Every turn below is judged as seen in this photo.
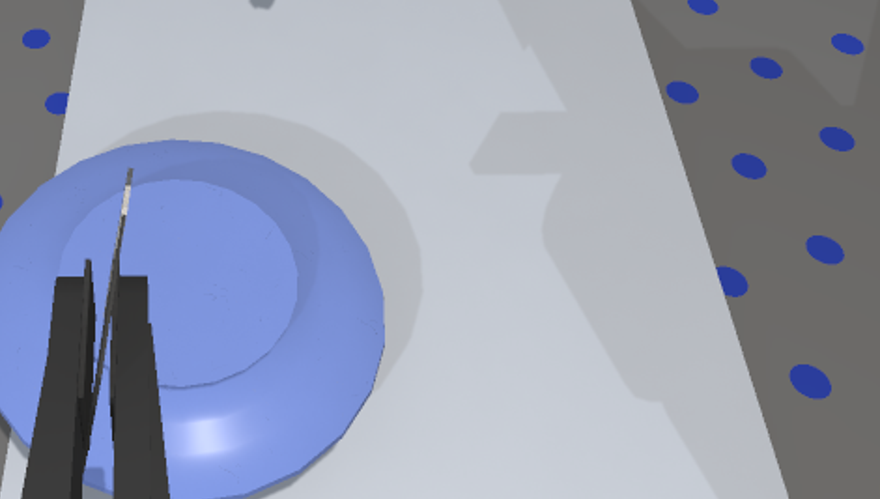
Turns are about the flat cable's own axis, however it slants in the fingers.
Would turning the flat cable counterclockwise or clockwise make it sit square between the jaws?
counterclockwise

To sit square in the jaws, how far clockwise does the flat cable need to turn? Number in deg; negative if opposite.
-9

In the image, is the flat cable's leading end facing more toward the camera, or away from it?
away
